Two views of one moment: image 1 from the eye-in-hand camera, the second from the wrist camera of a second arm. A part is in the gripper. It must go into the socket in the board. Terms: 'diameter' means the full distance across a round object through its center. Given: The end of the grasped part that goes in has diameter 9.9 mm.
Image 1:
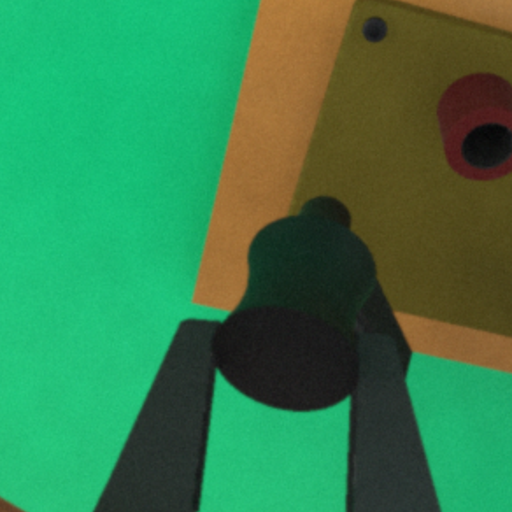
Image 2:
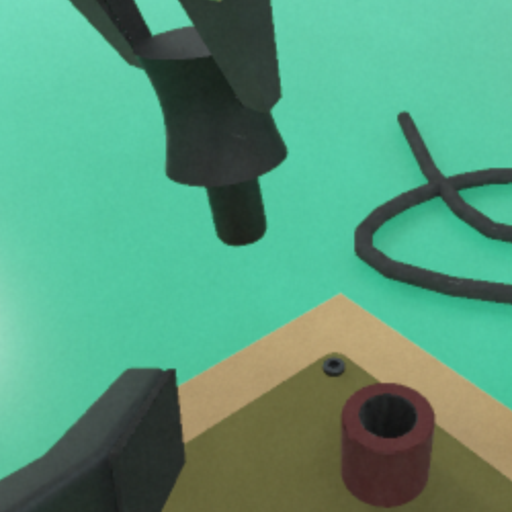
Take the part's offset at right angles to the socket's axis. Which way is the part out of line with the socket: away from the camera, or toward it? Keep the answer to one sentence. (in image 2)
It is out of line away from the camera.
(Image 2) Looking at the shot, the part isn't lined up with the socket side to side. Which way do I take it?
Right
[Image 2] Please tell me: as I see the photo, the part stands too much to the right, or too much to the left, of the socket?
Too much to the left
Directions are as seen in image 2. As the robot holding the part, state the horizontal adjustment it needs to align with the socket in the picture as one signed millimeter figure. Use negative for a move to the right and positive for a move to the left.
-27 mm
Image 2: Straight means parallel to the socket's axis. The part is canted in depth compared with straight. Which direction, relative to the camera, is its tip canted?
Toward the camera
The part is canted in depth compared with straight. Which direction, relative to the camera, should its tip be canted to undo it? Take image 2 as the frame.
Away from the camera
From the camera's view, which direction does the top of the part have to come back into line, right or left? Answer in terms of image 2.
Right
